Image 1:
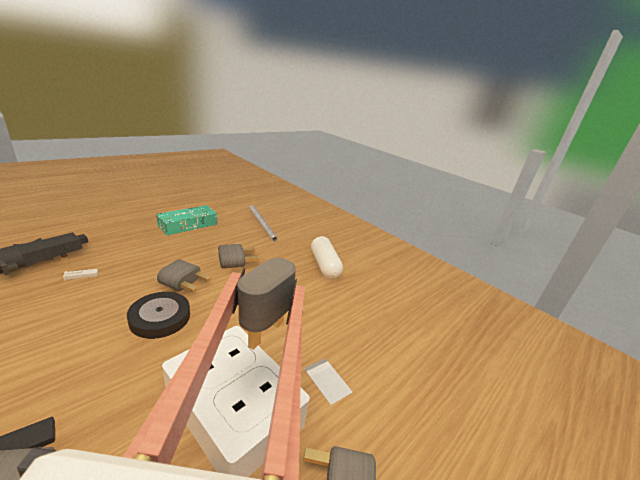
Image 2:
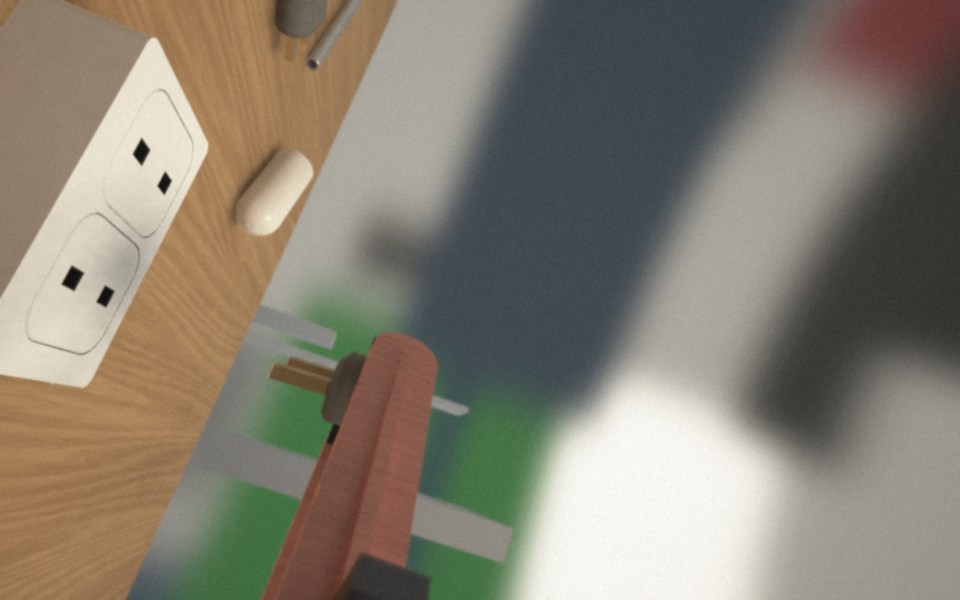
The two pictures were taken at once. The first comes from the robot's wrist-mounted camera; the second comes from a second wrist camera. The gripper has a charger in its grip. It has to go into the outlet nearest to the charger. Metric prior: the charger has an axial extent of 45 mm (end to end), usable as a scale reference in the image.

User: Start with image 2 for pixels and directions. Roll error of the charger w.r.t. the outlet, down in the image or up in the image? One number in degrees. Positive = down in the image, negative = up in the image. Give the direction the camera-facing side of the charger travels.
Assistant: 13
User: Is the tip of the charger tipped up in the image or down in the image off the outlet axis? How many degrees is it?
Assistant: Down, 2 degrees
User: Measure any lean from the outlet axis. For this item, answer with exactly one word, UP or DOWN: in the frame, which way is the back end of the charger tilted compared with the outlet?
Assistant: UP
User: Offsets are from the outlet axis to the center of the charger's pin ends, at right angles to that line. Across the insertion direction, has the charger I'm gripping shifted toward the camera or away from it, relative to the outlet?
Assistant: It has shifted away from the camera.
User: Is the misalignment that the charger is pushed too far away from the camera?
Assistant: Yes
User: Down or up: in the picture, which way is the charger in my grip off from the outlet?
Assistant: down
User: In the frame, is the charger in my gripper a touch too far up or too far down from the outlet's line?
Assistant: down
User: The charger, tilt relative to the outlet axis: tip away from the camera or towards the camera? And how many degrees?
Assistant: Away, 1 degree
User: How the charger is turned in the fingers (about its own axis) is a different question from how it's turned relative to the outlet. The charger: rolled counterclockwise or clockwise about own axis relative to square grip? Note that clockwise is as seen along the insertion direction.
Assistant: Clockwise
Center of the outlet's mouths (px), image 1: (252, 396)
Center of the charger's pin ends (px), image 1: (266, 334)
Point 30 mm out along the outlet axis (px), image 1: (254, 365)
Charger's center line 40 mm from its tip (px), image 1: (267, 280)
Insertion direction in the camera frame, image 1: [-0.13, 0.87, 0.47]
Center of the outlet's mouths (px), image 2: (90, 288)
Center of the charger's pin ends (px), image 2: (280, 365)
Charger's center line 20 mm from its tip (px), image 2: (344, 385)
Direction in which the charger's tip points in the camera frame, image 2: [-0.94, -0.32, -0.11]
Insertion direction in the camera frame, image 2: [-0.93, -0.35, -0.13]
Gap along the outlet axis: 0.0553 m
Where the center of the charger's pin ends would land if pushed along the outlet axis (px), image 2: (94, 301)
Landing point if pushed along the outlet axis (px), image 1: (262, 393)
